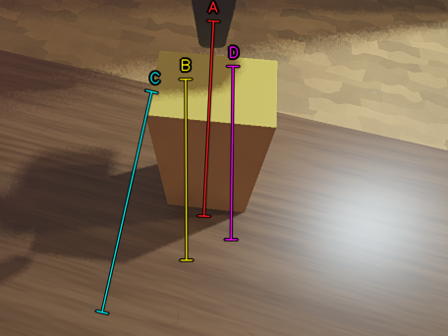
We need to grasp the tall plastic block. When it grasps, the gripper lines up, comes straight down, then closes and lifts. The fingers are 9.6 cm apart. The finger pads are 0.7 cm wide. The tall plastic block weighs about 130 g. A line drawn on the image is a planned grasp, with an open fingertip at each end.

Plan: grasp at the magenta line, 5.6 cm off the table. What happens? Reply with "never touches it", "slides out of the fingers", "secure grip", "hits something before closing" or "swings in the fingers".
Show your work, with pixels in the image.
Open fingertips: (231, 239) and (233, 66)
Way in: clear.
The fingers overlap it by 4.1 cm from their tips.
Width at the pads: 3.1 cm
Once gripped, the pads press on it head-on.
Weight: about 130 g
Center of mass: (210, 148), 1.0 cm horizontally from the middle of where it's gripped
The pads can hold that.
Answer: secure grip
